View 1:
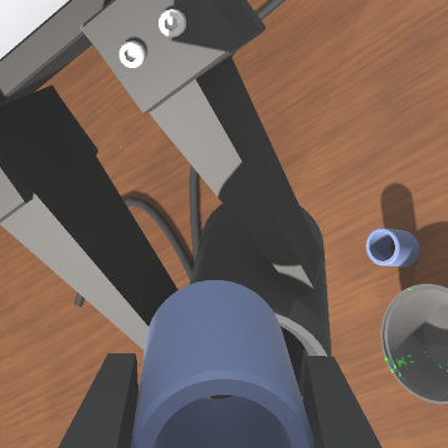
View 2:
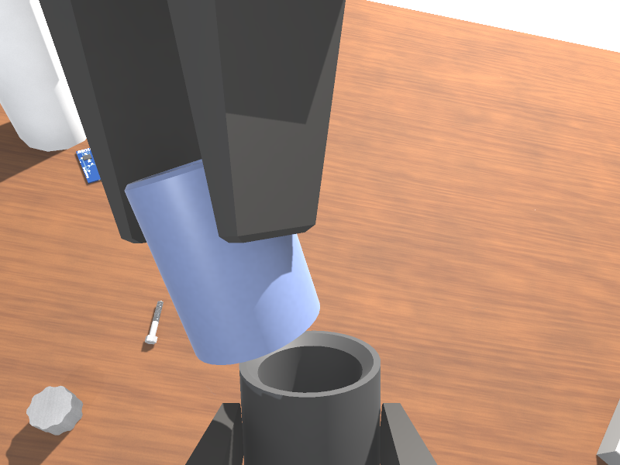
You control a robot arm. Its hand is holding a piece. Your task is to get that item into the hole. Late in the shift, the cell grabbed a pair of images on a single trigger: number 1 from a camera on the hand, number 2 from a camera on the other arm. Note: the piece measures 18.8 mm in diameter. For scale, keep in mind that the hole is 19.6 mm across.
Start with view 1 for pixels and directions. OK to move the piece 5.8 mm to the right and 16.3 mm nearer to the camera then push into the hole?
Not yet. That move goes the wrong way. Tilt the piece's rear end 7° to the left and 16° further from the camera, pivoting on its leading end. Move the piece 5.8 mm to the right and 16.3 mm further from the camera. Then push it straight in.
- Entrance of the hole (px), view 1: [250, 376]
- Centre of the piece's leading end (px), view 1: [214, 347]
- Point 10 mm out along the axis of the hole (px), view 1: [246, 427]
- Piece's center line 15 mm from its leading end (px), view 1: [219, 411]
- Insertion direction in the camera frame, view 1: [0.13, -0.32, 0.94]
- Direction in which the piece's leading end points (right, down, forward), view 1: [-0.01, -0.06, 1.00]
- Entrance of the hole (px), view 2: [309, 358]
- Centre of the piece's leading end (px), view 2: [257, 323]
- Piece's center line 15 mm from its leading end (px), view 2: [221, 228]
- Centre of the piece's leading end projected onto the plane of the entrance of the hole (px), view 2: [261, 408]
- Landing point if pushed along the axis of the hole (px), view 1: [224, 286]
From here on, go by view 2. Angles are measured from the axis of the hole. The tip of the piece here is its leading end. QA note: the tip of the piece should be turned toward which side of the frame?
Left
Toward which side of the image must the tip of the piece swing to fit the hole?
Left
